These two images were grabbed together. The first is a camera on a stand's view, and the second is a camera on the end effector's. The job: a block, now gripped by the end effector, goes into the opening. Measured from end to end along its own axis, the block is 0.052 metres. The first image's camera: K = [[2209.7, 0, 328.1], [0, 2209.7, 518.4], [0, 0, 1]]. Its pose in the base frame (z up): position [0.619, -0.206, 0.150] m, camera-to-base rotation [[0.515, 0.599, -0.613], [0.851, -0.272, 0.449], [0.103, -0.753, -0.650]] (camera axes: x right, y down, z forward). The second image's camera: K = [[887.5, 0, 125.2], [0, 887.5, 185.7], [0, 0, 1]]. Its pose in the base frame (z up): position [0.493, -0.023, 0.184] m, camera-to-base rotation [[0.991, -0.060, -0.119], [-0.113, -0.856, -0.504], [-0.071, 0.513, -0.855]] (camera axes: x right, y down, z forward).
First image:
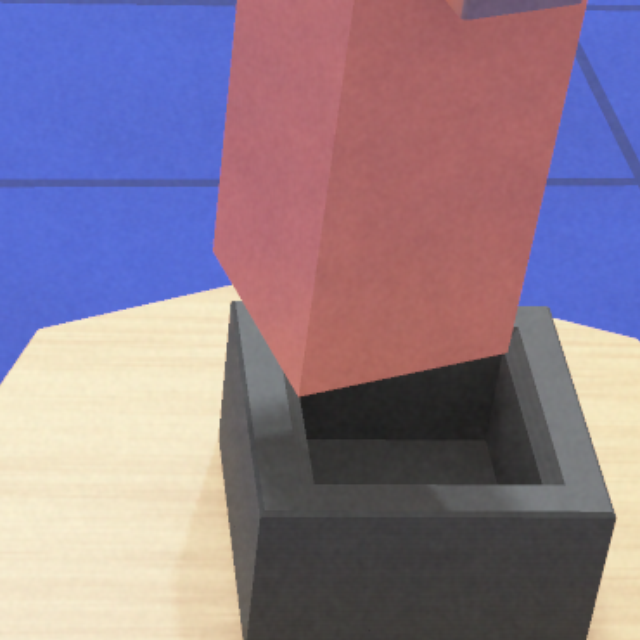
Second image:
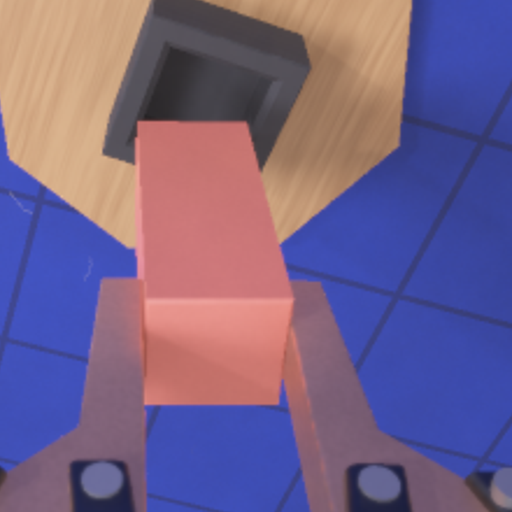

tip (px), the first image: (357,304)
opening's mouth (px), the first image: (415,401)
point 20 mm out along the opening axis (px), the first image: (444,224)
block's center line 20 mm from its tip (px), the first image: (386,125)
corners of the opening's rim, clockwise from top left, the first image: (292,332), (505,336), (546,474), (316,473)
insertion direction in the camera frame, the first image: [-0.10, 0.75, 0.65]
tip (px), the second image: (188,167)
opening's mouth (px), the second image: (202,113)
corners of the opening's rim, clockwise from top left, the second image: (170,49), (273,84), (232,173), (135,141)
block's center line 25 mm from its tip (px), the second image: (199,243)
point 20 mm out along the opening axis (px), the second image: (202,162)
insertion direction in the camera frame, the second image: [0.07, -0.51, 0.86]
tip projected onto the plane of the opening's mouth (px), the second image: (189,141)
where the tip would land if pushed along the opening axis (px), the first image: (344,398)
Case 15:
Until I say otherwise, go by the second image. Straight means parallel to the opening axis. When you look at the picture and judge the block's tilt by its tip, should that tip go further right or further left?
The tip should go further right.
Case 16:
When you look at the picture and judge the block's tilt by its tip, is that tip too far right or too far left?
The tip is too far left.
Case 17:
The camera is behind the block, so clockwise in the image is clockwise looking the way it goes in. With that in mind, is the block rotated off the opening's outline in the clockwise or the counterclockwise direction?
It's rotated off in the counterclockwise direction.
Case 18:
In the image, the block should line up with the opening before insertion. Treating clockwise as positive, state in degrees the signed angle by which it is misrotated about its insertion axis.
-17.4°
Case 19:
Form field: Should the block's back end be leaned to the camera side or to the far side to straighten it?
The back end should be leaned 1.7° to the camera side.
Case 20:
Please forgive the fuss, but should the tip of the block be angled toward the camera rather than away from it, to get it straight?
No
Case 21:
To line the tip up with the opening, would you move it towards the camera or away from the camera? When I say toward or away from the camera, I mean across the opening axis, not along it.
towards
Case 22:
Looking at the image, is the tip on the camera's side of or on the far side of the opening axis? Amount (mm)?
6.2 mm to the far side
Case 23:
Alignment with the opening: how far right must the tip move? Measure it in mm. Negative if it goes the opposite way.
2.6
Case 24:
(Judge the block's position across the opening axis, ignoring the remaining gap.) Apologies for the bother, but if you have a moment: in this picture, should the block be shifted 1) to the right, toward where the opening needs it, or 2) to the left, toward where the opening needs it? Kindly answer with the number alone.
1
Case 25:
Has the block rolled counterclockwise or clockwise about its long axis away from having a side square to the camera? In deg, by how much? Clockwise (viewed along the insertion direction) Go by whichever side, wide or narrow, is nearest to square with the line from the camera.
9.7 degrees clockwise
